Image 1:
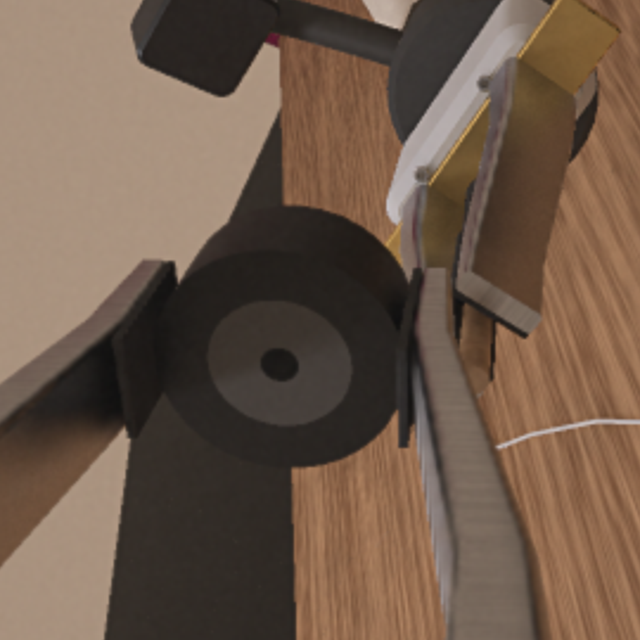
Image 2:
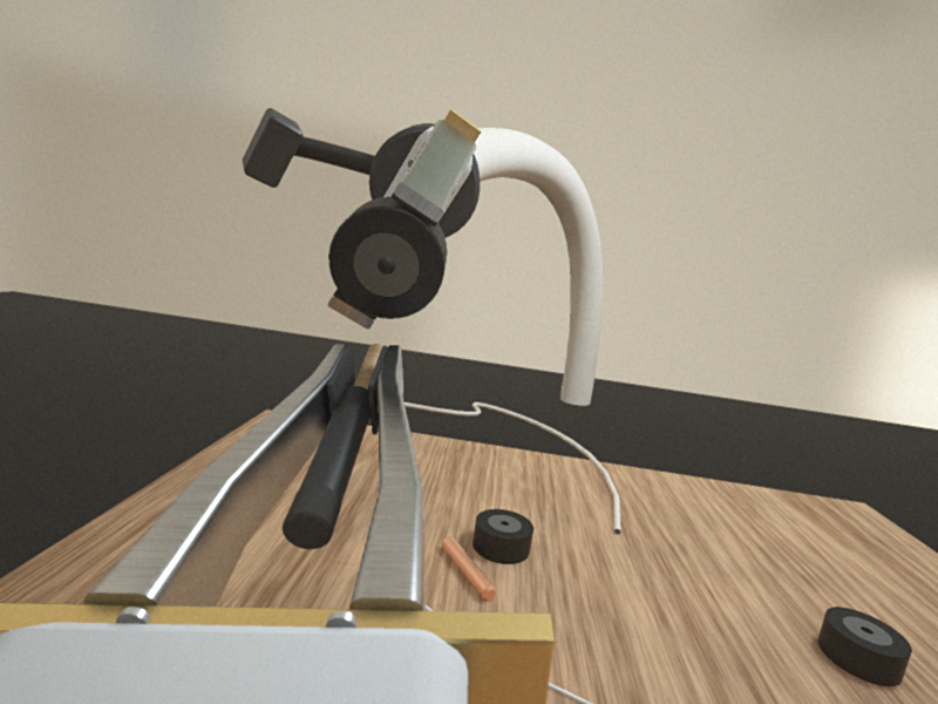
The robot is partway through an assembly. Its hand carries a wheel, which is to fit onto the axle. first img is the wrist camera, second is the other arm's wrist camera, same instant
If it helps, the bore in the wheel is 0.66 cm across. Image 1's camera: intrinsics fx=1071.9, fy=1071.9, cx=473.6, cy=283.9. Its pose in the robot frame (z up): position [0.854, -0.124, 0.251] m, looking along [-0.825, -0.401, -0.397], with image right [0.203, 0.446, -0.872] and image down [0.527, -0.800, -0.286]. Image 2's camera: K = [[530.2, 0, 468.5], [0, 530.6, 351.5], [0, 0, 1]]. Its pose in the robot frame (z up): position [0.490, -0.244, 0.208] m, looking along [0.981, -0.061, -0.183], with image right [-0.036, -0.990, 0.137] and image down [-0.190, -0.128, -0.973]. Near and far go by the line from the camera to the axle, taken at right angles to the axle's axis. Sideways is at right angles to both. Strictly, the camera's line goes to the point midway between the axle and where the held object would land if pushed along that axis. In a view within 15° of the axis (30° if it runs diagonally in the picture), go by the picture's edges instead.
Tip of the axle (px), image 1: (472, 380)
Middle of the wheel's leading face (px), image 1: (301, 310)
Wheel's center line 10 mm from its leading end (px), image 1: (291, 336)
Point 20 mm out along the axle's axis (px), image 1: (468, 440)
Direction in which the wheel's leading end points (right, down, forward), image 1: [0.04, -0.44, 0.90]
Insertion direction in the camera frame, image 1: [0.04, -0.44, 0.90]
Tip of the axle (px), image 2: (376, 350)
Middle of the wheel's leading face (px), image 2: (386, 265)
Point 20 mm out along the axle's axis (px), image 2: (384, 330)
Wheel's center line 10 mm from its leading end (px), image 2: (390, 258)
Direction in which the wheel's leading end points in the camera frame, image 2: [-0.01, 0.44, -0.90]
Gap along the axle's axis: 0.2 mm
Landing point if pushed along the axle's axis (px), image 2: (386, 266)
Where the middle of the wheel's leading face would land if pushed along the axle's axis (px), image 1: (301, 309)

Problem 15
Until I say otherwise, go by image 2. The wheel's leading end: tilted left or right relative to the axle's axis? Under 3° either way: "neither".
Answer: neither

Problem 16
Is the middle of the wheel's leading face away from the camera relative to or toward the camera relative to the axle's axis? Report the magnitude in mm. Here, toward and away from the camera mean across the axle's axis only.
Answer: 33.6 mm toward
